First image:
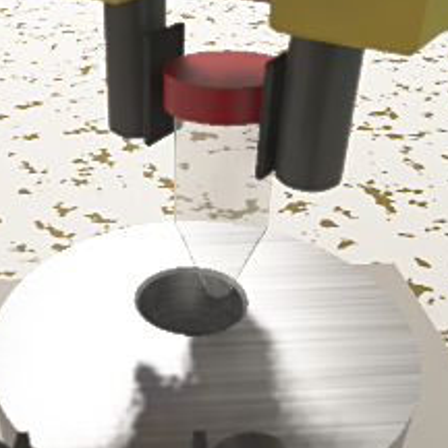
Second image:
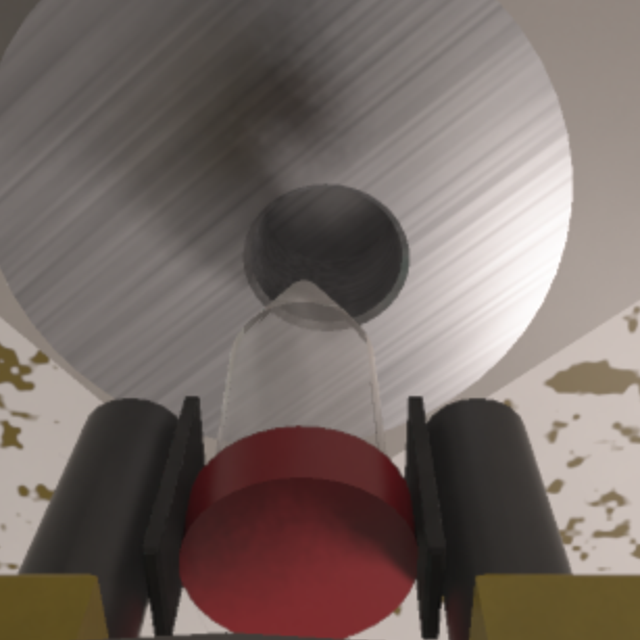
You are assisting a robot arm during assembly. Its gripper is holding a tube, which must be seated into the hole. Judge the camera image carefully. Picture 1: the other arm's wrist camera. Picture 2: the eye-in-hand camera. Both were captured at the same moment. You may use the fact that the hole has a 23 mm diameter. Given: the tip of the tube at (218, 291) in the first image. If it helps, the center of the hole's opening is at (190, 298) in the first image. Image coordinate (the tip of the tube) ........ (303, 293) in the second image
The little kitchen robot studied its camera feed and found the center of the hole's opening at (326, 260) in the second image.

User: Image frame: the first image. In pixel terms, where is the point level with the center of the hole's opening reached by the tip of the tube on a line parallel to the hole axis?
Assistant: (218, 291)

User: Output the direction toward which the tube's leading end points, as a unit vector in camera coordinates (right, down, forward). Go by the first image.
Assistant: [0.03, 0.84, 0.55]

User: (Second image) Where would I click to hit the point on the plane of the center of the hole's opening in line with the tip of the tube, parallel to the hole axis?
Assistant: (303, 293)

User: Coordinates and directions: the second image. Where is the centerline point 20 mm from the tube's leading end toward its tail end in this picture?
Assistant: (302, 375)

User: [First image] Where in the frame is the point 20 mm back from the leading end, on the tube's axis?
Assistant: (221, 210)

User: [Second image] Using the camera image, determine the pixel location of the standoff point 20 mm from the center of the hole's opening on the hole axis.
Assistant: (324, 335)

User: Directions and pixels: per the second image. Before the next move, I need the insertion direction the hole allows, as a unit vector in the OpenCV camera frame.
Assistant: [0.00, -0.42, 0.91]

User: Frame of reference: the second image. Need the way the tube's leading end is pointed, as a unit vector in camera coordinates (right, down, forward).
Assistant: [-0.03, -0.44, 0.90]

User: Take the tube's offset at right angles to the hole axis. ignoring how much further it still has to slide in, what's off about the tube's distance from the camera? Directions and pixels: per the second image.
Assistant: it's too far

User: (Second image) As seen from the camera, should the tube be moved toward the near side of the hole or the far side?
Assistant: near

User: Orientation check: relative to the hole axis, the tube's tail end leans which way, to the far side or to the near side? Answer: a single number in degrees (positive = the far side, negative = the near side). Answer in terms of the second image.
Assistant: 1

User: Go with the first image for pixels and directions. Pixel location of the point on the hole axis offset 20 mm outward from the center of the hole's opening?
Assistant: (193, 220)

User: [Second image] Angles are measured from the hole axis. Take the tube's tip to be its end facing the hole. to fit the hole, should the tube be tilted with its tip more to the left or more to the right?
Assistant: right

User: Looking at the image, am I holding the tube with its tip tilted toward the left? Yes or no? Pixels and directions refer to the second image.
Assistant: Yes

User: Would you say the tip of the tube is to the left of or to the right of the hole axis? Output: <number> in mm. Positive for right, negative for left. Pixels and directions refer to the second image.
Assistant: -3.2

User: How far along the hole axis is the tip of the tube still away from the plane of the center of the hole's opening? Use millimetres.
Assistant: 0.2 mm

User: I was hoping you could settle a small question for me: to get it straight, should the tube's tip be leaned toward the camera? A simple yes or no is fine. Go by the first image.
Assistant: No

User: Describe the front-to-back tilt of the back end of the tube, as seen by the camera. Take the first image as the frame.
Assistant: Leaning away from the camera
